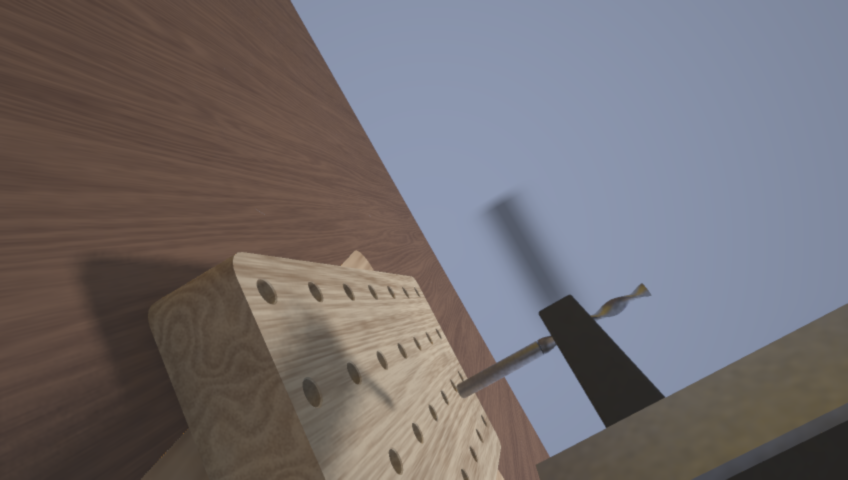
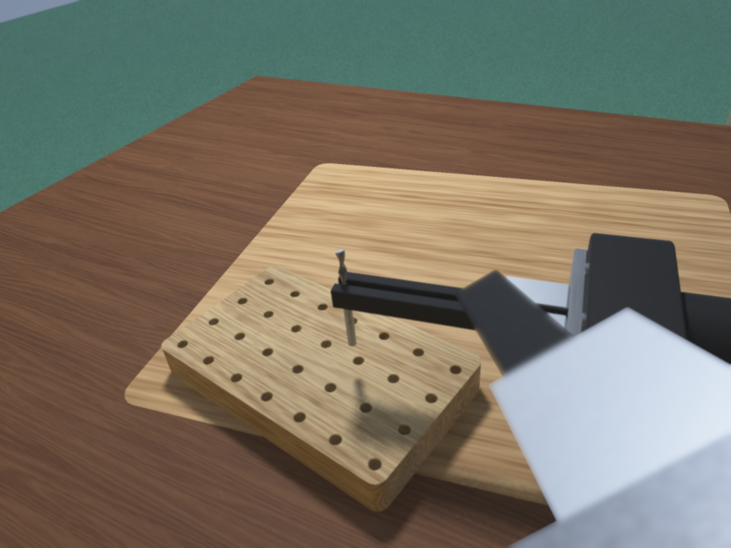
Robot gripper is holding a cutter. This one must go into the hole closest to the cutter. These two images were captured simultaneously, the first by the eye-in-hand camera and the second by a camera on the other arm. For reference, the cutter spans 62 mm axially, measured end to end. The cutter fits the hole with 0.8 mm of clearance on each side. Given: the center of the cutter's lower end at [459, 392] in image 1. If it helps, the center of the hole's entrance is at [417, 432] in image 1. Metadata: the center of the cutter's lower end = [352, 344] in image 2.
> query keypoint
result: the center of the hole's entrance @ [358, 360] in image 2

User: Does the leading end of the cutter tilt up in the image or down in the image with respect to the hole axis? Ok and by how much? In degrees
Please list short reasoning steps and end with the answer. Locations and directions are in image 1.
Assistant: Leading end at [459, 392]
50 mm back along its center line: [609, 309]
If it were straight, that would be at [611, 312]
The difference has a component of 3.8 px up in the image
At about 3.68 px/mm, that's 3.8 / 3.68 = 1.0 mm
Its back end leans asin(1.0 / 50) = 1° that way, so its leading end points down in the image
So: 1° down

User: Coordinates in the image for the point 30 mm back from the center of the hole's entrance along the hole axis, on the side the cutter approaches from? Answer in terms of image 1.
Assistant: [504, 387]

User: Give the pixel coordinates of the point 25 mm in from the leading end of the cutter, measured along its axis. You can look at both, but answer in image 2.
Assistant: [347, 309]

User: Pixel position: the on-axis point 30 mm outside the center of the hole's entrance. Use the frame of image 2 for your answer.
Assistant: [353, 320]

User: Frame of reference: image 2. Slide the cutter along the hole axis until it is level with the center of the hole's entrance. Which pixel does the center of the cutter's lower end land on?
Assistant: [355, 367]

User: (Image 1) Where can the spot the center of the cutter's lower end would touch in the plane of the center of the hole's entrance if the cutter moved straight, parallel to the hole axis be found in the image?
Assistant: [409, 418]
